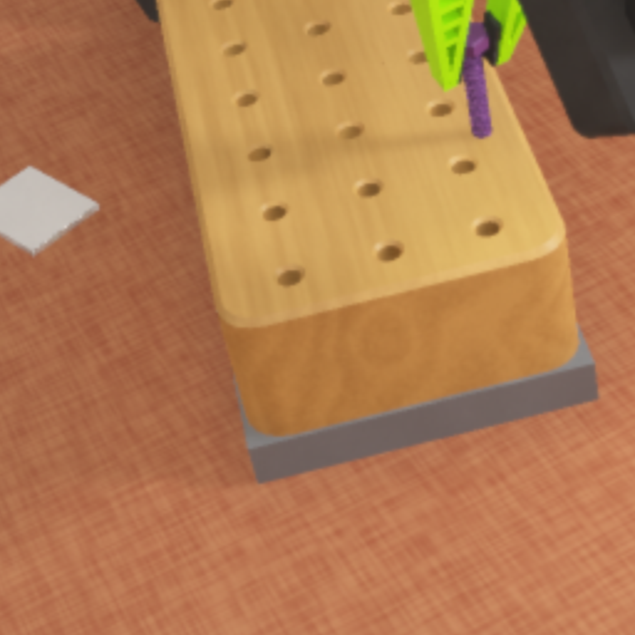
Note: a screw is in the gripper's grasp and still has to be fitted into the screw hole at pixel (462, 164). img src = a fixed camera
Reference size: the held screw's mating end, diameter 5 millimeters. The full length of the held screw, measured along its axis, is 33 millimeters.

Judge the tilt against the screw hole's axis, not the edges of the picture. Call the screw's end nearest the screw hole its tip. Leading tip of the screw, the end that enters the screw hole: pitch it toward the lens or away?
Toward the lens
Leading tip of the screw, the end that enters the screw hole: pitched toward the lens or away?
Away
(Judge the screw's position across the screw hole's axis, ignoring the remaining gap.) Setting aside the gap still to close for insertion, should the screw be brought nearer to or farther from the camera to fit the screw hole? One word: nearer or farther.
nearer
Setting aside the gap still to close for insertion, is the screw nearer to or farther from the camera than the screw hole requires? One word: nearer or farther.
farther
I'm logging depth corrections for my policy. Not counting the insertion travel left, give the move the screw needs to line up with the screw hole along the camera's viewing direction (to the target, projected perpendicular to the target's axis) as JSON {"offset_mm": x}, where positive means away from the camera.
{"offset_mm": -10.6}
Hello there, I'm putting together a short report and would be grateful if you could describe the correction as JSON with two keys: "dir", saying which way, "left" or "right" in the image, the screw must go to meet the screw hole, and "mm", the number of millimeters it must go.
{"dir": "left", "mm": 5.7}
